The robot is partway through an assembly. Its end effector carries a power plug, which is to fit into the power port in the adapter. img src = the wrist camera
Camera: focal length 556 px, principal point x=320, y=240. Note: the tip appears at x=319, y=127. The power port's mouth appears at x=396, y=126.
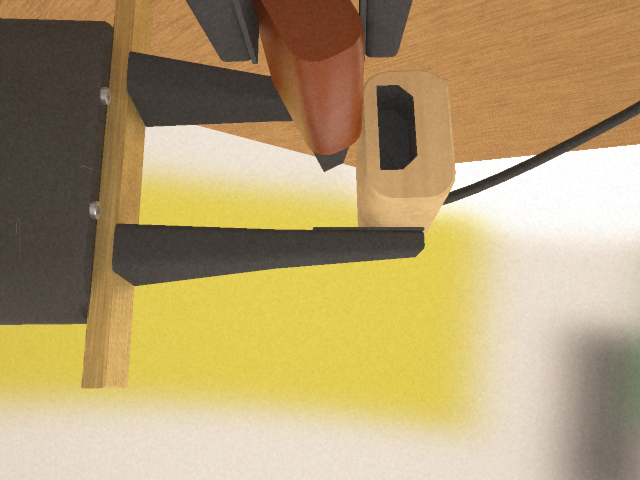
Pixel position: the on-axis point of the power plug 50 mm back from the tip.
x=302, y=2
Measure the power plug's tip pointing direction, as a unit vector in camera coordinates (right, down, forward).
[0.06, 0.24, 0.97]
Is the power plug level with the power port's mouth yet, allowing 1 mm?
Yes
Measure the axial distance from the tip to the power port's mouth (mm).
0.2 mm
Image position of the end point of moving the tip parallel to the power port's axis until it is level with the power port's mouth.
x=319, y=127
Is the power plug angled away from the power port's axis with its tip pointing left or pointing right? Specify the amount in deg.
Right, 1.4°
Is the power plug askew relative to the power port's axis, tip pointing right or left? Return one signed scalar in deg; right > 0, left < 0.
1.4
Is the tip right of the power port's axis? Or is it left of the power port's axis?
Left
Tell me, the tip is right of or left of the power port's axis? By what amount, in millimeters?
Left, 20.3 mm
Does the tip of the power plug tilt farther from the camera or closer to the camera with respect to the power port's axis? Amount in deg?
Farther, 0.8°
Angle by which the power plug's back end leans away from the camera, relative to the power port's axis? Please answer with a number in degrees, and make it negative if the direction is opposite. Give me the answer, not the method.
-0.8
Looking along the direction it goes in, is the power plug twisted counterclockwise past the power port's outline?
Yes.
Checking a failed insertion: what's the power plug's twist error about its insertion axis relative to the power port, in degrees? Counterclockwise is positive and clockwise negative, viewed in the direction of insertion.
25.7°
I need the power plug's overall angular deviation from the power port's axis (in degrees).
1.6°
